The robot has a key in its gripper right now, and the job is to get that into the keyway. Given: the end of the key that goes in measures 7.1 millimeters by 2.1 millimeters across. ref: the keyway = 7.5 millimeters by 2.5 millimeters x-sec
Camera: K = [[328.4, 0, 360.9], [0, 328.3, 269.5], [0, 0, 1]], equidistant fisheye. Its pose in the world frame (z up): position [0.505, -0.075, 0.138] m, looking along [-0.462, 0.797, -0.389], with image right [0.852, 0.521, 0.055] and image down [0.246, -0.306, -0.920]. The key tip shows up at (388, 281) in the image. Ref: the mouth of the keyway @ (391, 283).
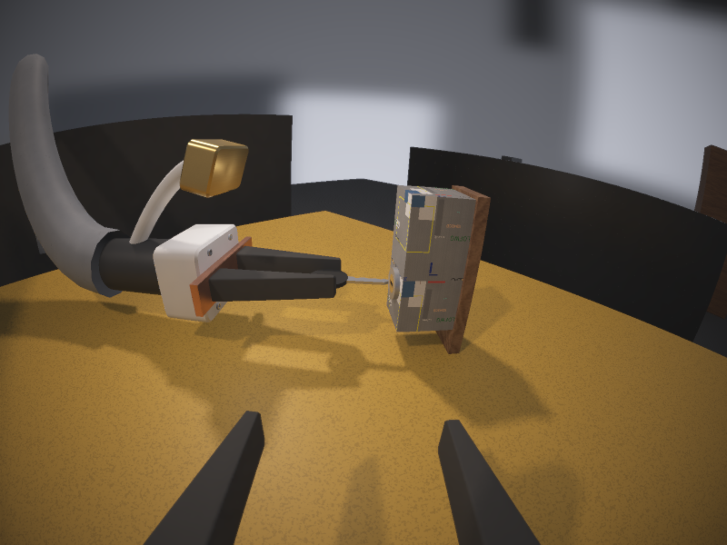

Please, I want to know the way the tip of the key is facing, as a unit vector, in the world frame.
[0.88, 0.47, 0.03]
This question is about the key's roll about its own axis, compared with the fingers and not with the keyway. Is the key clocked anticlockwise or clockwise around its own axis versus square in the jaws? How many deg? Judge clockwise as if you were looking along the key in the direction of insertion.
Can't tell exactly from this view: probably between 28° clockwise and 17° anticlockwise. A closer look or another angle would help.
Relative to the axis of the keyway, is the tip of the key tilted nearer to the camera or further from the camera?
Nearer
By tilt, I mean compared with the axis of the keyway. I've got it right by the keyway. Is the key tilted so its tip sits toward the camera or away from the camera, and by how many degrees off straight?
Tip toward the camera, 10°
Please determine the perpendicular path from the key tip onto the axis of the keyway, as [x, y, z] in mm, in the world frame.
[0.0, 0.0, -1.4]
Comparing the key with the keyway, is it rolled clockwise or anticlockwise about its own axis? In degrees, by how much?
Hard to tell from this view: probably between 30° clockwise and 15° anticlockwise. A closer look or another angle would help.
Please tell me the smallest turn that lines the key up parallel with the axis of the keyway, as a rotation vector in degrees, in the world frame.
[-1, 1, 10]
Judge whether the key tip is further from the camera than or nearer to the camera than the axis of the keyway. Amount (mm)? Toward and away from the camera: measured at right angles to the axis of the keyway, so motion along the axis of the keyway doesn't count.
Hard to tell from this view: probably between 10.0 mm nearer and 3.0 mm further. I'd look again from closer, or from another side.
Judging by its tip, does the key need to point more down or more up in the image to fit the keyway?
up
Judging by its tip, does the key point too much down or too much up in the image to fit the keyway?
down
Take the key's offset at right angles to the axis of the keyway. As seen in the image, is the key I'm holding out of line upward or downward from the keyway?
upward
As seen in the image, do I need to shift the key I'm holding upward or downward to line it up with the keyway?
downward
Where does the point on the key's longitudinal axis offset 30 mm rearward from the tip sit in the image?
(344, 279)
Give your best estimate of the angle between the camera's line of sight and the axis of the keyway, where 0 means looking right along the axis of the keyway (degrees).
77°
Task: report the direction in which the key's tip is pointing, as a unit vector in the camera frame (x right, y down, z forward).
[1.00, 0.05, -0.04]
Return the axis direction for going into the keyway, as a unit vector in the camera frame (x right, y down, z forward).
[0.99, 0.00, 0.13]
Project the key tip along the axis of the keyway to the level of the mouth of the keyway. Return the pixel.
(391, 281)
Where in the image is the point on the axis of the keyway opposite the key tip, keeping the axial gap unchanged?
(388, 283)
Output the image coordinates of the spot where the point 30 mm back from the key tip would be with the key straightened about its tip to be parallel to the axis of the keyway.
(344, 281)
